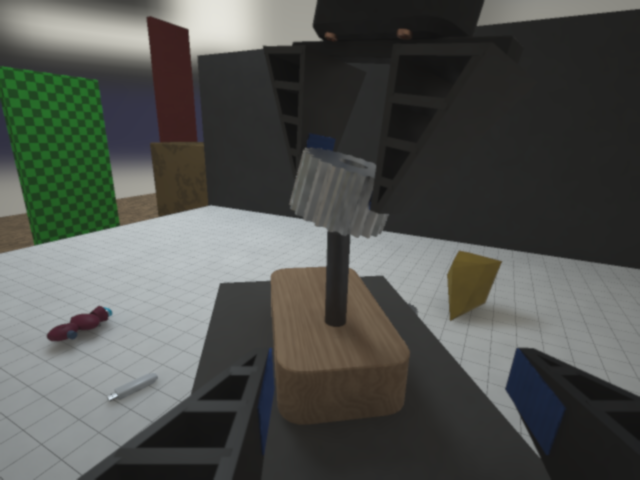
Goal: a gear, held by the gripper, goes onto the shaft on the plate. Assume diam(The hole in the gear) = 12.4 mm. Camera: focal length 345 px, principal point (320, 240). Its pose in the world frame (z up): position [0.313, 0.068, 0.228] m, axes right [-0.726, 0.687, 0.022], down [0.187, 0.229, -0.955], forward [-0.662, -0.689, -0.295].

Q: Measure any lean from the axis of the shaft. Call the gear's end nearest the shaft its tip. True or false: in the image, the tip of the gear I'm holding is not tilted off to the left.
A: False
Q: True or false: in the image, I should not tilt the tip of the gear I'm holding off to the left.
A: True
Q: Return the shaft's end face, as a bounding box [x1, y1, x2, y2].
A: [327, 228, 350, 234]
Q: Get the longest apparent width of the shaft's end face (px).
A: 23 px
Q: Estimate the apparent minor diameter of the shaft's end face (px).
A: 6 px
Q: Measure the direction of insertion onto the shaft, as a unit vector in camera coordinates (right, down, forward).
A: [-0.02, 0.96, 0.29]
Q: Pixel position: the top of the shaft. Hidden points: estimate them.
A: (339, 231)
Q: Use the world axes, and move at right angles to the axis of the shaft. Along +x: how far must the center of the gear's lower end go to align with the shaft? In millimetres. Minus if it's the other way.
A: -2
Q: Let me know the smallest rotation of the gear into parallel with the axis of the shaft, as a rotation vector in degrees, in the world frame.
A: [14, 7, 0]
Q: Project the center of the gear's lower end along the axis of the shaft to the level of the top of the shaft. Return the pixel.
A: (335, 232)
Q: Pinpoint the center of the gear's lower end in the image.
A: (336, 216)
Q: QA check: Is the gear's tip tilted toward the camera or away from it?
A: The tip is tilted 5° away from the camera.
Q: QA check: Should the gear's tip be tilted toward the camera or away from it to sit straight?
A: The tip should be tilted 5° toward the camera.
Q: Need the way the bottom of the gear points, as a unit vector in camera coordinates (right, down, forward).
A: [-0.27, 0.88, 0.38]
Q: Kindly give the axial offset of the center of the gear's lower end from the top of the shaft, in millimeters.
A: 7 mm
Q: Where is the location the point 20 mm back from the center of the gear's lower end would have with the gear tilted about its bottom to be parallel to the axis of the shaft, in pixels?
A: (337, 168)
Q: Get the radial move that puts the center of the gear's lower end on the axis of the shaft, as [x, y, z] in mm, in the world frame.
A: [-2.2, 0.0, 0.0]
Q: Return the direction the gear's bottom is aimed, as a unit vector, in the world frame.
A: [0.11, -0.25, -0.96]
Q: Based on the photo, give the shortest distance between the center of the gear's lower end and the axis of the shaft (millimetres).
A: 2 mm
